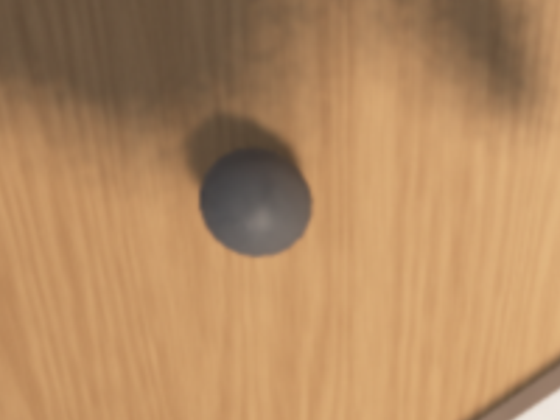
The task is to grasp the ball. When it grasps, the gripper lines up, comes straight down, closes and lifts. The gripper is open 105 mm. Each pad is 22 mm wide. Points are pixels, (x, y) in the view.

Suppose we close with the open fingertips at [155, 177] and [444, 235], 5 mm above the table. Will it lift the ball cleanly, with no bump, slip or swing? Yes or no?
Yes
